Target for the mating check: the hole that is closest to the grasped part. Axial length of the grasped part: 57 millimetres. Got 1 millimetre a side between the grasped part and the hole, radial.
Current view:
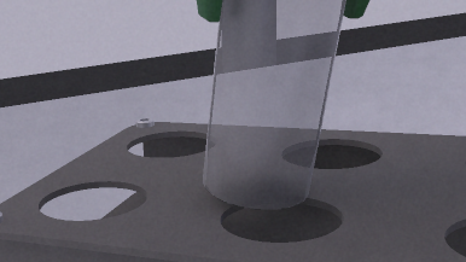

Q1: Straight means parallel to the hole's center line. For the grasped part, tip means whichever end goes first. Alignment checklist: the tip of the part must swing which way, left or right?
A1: right
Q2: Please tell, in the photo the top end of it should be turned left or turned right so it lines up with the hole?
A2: left
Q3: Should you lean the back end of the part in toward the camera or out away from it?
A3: away
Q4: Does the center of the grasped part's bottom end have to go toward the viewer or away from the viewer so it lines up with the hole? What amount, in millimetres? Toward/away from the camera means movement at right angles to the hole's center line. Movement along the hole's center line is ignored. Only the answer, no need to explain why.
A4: toward, 15.4 mm
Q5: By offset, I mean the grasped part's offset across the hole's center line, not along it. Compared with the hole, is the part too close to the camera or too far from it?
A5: Too far
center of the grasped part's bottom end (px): (255, 188)
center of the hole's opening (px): (281, 217)
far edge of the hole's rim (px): (280, 196)
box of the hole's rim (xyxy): [220, 196, 343, 242]
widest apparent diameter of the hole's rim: 123 px
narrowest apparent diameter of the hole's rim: 46 px
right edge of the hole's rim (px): (343, 216)
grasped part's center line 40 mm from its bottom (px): (277, 33)
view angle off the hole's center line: 68 deg
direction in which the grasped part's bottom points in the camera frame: [-0.07, 0.82, 0.57]
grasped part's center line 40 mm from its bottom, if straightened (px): (252, 29)
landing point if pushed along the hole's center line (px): (255, 196)
